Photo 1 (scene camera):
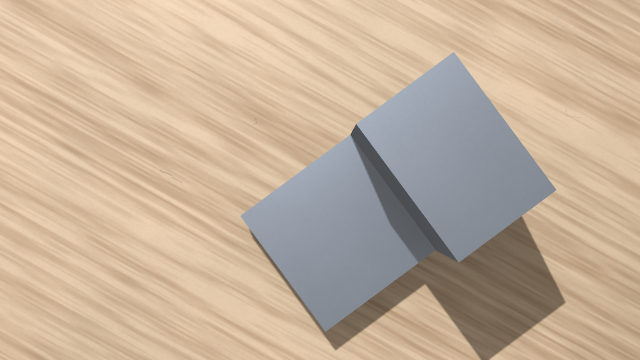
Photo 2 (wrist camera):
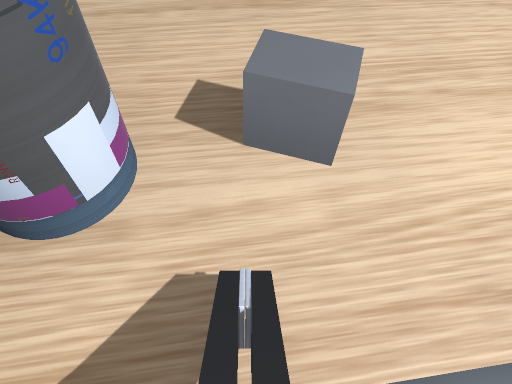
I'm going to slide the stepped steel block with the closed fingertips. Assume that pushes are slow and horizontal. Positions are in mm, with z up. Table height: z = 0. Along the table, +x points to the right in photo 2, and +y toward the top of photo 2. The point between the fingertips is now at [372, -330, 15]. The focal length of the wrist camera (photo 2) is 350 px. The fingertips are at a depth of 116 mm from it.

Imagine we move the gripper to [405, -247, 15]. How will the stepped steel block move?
It slides, and turns counterclockwise by about 20° (seen from above).
